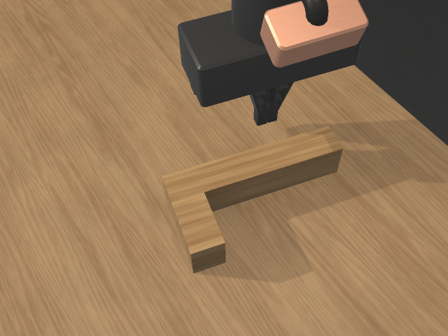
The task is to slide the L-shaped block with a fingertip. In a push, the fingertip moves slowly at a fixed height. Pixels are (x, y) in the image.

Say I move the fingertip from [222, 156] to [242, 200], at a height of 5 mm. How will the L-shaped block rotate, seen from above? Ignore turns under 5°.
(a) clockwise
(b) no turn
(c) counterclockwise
b
